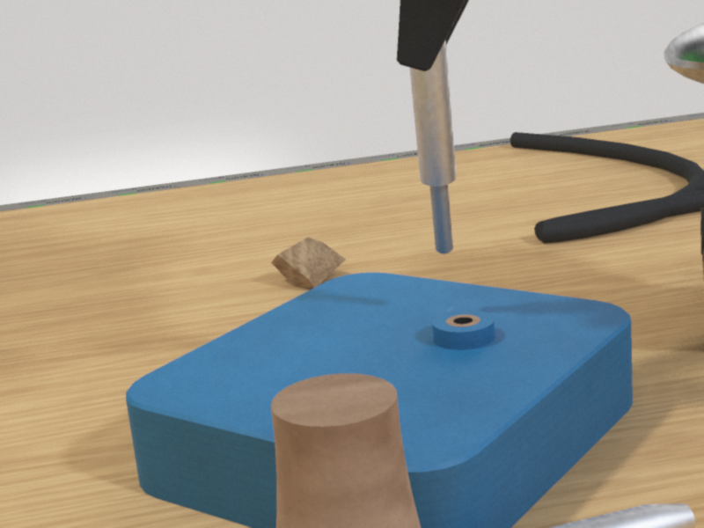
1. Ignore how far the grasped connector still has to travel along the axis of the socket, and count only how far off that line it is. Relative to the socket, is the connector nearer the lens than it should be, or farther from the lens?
Farther
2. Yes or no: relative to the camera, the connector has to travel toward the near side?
Yes
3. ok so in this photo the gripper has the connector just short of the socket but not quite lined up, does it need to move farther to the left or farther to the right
farther to the right
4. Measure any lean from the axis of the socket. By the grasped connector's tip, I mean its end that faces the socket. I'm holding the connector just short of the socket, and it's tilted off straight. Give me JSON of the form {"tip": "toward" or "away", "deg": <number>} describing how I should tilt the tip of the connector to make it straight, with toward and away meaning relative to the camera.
{"tip": "toward", "deg": 12}
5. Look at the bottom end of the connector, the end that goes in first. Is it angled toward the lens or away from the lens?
away
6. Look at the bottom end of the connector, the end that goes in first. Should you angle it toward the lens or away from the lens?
toward
